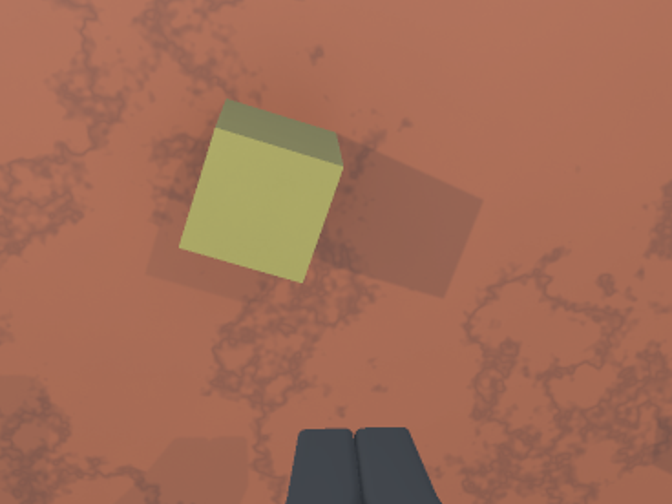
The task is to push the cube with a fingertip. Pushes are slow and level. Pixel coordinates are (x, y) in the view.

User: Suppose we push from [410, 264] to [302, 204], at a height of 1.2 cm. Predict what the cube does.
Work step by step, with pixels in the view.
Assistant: In the view, it goes mostly left.
The center of mass is at [262, 186].
The push's line passes through the center of mass.
Pushing left, through the center of mass, slides it with almost no turn.
Answer: It slides along with almost no turn.
